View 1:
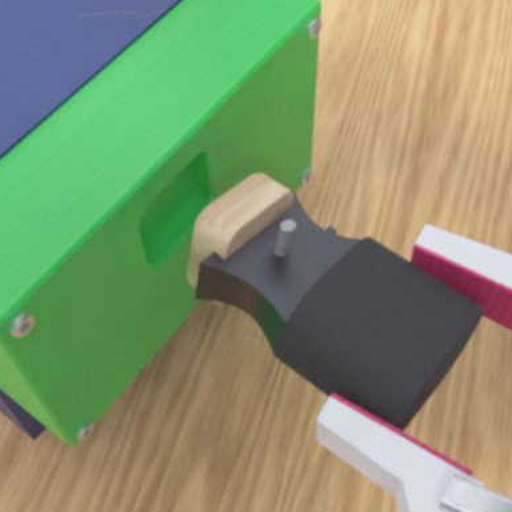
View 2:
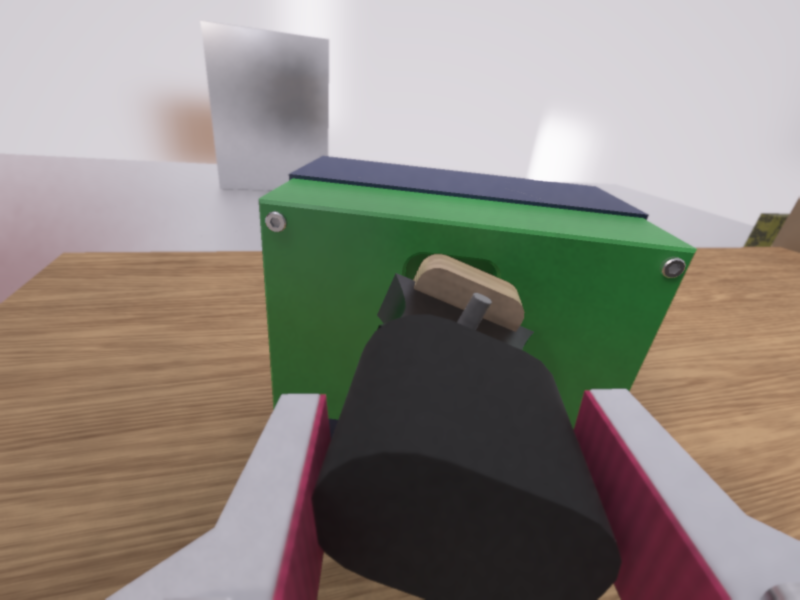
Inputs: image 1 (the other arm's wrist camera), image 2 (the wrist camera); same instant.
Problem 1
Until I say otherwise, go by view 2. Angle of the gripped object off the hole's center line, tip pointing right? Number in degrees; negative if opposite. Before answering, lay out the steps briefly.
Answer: Tip at [454, 309]
50 mm back along its center line: [457, 462]
If it were straight, that would be at [470, 466]
The difference has a component of 12.9 px left
At about 6.61 px/mm, that's 12.9 / 6.61 = 2.0 mm
Its back end leans asin(2.0 / 50) = 2° that way, so its tip points right
=> 2
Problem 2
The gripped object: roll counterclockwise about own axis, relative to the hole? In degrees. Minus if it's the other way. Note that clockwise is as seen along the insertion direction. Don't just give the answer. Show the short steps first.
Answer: Across its tip, its midline runs from [410, 291] to [496, 327]
Matched to the hole, that would run from [407, 303] to [501, 316]
So it's rolled about 17° clockwise
=> -17
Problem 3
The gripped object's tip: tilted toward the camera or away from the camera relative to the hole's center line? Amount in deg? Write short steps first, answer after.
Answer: Tip at [454, 309]
50 mm back along its center line: [457, 462]
If it were straight, that would be at [470, 466]
The difference has a component of 4.1 px toward the camera
At about 4.59 px/mm, that's 4.1 / 4.59 = 0.9 mm
Its back end leans asin(0.9 / 50) = 1° that way, so its tip points away from the camera
=> away, 1°
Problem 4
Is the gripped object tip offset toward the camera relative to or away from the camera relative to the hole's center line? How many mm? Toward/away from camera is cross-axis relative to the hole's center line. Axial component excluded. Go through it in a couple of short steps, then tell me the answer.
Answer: View 2: tip at [454, 309], hole at [447, 300]
View 1: tip at [223, 227], hole at [179, 211]
Let g be the gap along the axis, d the offset away from view 2's camera, and s the offset to the right in view 2
s ≈ 1.7 mm
In view 2 it looks 2.6 mm out along the axis: 0.46 g + 0.89 d - 0.01 s = 2.6
In view 1 it looks 11.4 mm out along the axis: 0.91 g + 0.41 d + 0.08 s = 11.4
Solving: g = 14.4 mm, d = -4.5 mm
=> toward, 4.5 mm
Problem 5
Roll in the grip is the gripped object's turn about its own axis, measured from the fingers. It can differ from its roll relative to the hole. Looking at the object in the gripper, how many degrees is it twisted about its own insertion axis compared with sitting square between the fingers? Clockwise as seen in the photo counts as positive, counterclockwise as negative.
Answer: 22°
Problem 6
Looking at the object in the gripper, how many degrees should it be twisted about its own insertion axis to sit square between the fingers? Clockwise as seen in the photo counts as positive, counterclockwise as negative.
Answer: -22°
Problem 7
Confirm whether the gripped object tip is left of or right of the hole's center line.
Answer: right
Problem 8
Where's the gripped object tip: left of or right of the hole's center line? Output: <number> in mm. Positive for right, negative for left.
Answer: 1.7
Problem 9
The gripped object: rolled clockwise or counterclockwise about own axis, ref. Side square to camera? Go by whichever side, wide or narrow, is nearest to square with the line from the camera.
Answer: clockwise
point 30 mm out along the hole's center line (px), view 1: [271, 269]
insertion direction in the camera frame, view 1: [-0.80, -0.48, 0.36]
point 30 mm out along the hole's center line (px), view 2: [451, 358]
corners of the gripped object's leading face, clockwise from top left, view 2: [430, 249], [521, 289], [474, 362], [392, 328]
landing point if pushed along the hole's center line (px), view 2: [451, 286]
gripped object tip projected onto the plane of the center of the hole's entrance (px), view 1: [179, 199]
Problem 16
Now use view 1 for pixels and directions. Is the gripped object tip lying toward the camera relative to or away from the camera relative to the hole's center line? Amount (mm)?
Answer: toward, 4.1 mm
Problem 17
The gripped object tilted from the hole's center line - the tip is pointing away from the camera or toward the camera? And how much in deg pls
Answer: away, 1°
